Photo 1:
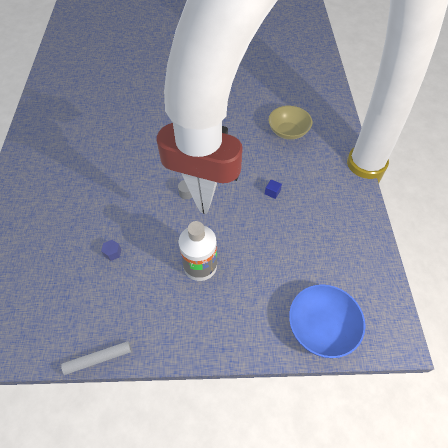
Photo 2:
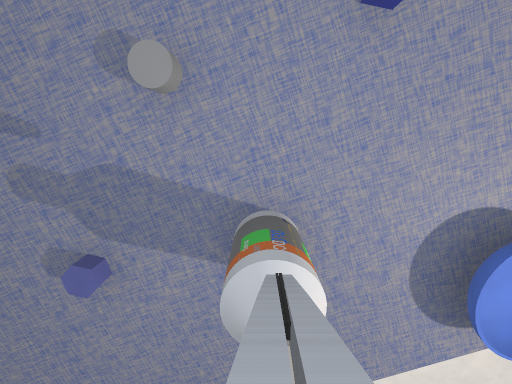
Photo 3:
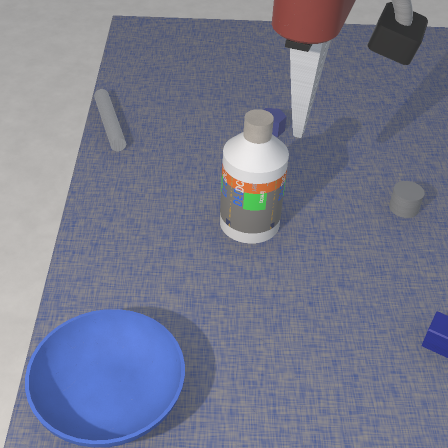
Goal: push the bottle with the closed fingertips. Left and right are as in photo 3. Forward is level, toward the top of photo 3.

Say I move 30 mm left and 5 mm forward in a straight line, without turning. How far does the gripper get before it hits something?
About 22 mm
